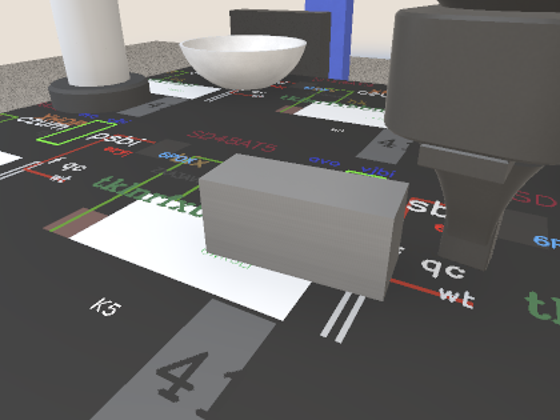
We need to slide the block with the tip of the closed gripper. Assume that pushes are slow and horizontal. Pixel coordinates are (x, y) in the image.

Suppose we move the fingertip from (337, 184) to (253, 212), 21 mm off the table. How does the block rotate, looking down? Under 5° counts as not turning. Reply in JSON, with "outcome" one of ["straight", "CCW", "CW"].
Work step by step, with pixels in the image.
In the image, it goes mostly left.
The center of mass is at (302, 219). Projected to the push's height, it's at (302, 212).
The push's line passes above the center of mass.
Pushing left, above the center of mass, turns it counterclockwise.
Answer: {"outcome": "CCW"}
